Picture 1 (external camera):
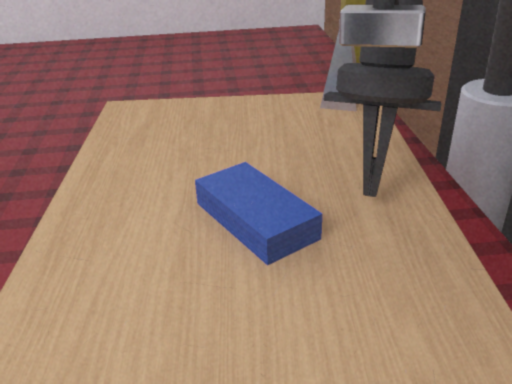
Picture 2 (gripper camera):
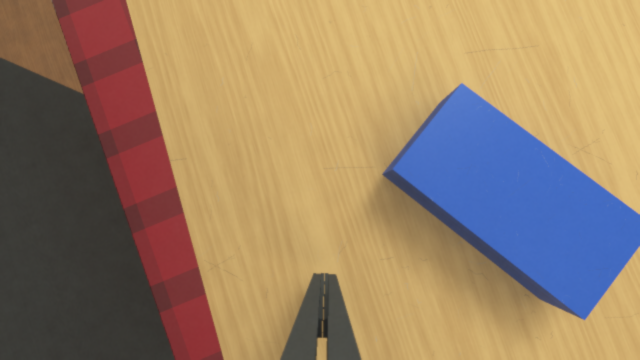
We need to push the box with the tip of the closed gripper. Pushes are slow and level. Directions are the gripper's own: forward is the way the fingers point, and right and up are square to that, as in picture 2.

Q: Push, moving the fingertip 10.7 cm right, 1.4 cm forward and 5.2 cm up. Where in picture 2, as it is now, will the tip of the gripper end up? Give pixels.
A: (528, 188)

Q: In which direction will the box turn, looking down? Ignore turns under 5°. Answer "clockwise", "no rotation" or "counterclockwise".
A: no rotation

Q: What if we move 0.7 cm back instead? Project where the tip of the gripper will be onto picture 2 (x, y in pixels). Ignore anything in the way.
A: (324, 288)

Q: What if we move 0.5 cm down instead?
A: (324, 289)

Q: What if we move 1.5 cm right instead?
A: (353, 281)
